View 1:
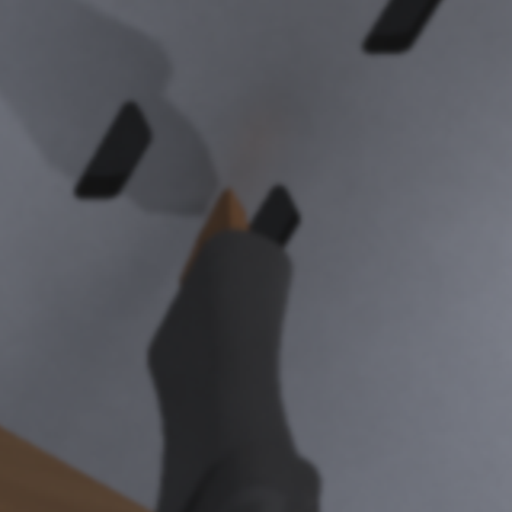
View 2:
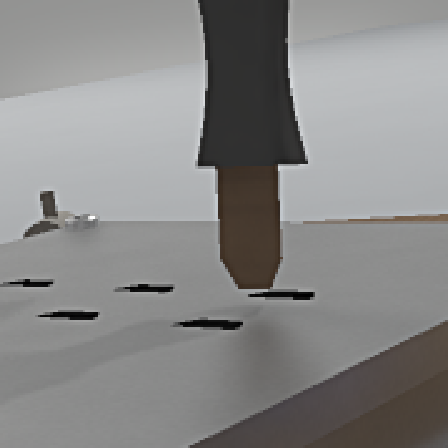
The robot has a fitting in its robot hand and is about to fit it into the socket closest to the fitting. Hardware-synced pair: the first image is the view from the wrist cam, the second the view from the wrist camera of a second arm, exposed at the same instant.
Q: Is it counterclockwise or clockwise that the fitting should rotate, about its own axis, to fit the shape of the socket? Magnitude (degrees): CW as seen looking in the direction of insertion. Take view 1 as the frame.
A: Clockwise, 3 degrees
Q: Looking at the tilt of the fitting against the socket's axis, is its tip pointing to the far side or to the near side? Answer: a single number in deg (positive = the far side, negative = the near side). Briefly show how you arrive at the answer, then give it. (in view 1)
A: If it were straight, the fitting would be seen about 25° from end-on
It's seen about 28° from end-on
Its tail end leans 28 - 25 = 3° to the far side, so its tip points to the near side
=> -3
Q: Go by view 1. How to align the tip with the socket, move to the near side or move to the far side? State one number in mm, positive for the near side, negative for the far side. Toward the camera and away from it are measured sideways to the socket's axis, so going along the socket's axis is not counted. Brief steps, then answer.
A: View 1: tip at [216, 217], socket at [264, 240]
View 2: tip at [257, 288], socket at [285, 294]
Let g be the gap along the axis, d the offset away from view 1's camera, and s the offset to the right in view 1
s ≈ -4.6 mm
In view 1 it looks -1.2 mm out along the axis: 0.43 g + 0.9 d + 0.03 s = -1.2
In view 2 it looks 1.2 mm out along the axis: 0.98 g - 0.07 d + 0.19 s = 1.2
Solving: g = 2.0 mm, d = -2.1 mm
=> -2.1
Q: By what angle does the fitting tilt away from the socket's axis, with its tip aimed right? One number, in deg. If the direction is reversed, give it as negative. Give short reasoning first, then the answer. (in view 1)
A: Tip at [216, 217]
30 mm back along its center line: [221, 419]
If it were straight, that would be at [172, 394]
The difference has a component of 52.6 px right
At about 14.05 px/mm, that's 52.6 / 14.05 = 3.7 mm
Its tail end leans asin(3.7 / 30) = 7° that way, so its tip points left
=> -7
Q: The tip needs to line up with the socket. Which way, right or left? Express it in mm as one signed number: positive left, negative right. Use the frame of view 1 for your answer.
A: -4.6
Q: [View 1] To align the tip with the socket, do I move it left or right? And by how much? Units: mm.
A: Right, 4.6 mm
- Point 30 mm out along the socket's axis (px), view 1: [233, 420]
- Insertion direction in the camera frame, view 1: [0.12, -0.24, 0.96]
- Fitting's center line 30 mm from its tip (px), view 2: [246, 58]
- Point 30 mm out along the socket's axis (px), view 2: [257, 70]
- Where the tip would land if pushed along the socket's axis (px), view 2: [259, 303]
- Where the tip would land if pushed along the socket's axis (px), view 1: [219, 208]
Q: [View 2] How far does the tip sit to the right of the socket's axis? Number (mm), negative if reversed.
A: -3.7
